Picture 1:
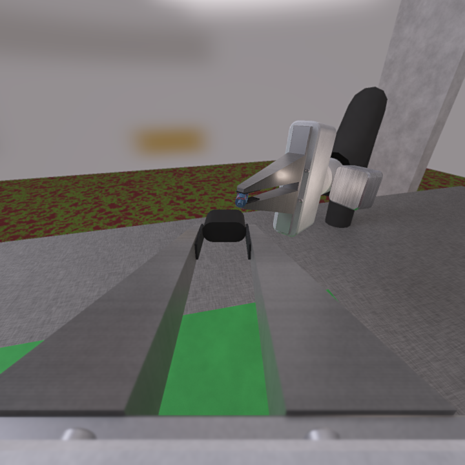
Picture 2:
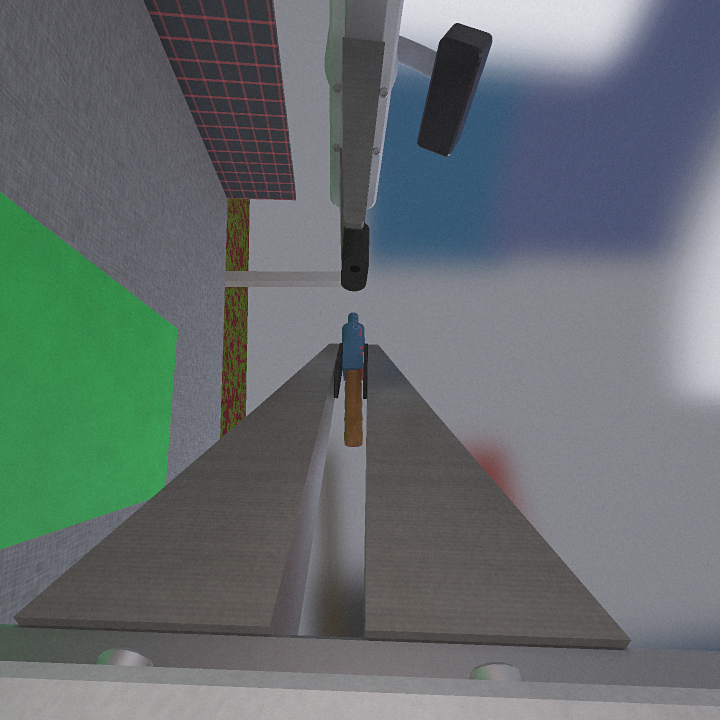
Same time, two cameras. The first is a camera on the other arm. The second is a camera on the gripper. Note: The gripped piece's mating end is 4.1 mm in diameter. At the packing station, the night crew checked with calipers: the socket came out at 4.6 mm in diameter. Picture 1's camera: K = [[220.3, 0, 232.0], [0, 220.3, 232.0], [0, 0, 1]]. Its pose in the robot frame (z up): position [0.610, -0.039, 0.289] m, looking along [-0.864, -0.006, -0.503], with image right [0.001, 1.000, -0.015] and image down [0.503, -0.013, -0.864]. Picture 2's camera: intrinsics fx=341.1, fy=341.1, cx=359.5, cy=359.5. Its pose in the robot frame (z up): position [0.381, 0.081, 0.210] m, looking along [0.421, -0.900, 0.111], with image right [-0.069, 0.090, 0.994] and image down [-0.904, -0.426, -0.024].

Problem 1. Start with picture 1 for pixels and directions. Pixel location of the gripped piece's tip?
(239,205)

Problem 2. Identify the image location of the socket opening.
(232,218)

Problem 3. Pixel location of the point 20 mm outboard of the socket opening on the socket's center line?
(232,208)

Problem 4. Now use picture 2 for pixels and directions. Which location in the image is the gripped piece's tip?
(353,315)

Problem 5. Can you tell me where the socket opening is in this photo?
(354,268)

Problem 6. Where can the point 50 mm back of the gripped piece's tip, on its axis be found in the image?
(353,435)

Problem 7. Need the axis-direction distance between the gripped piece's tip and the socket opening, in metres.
0.0283 m

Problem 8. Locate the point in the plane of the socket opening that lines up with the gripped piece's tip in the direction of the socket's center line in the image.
(355,260)

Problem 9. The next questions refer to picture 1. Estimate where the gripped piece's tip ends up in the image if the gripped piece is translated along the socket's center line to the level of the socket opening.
(240,218)

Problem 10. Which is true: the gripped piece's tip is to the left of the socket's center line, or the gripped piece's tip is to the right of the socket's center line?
right

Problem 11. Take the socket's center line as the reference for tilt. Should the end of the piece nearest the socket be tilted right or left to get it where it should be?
right

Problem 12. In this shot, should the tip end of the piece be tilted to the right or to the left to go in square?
It should be tilted to the right.
